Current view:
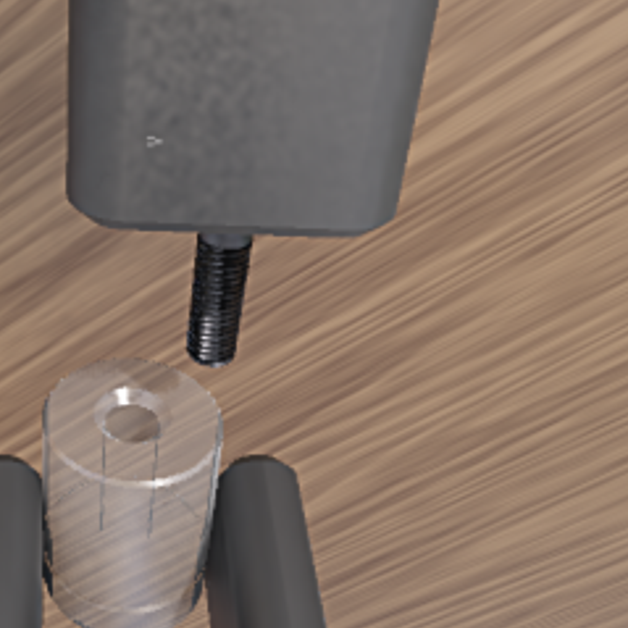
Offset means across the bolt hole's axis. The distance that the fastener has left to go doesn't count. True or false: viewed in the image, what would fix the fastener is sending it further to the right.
False

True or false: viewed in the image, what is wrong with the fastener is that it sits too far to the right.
True

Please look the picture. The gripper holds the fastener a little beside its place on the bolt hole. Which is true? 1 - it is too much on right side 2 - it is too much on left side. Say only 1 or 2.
1

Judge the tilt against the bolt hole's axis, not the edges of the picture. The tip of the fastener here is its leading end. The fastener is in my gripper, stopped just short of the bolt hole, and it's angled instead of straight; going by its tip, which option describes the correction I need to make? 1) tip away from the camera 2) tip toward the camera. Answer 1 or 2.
2

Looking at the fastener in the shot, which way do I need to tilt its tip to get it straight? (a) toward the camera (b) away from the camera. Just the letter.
a

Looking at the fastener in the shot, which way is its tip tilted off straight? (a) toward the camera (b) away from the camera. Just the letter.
b
